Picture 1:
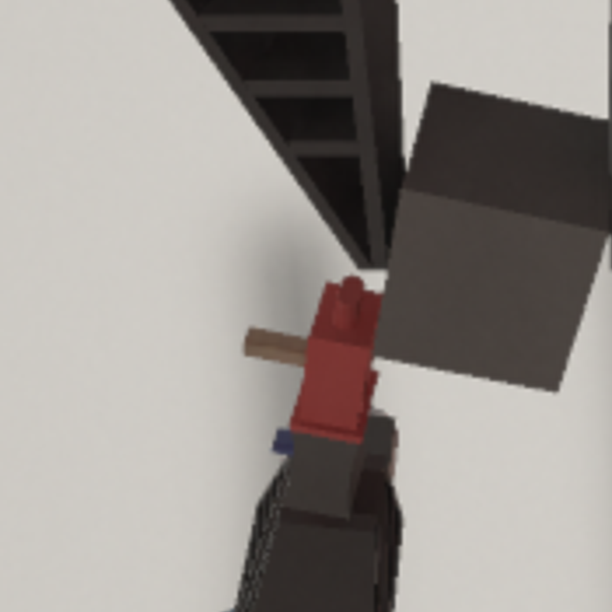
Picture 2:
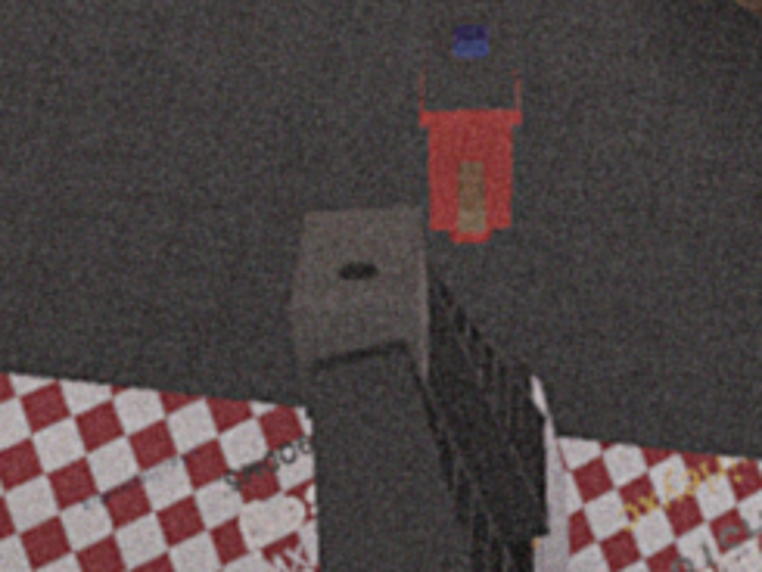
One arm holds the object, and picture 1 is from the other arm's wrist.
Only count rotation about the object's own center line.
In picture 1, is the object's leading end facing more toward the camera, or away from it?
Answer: toward
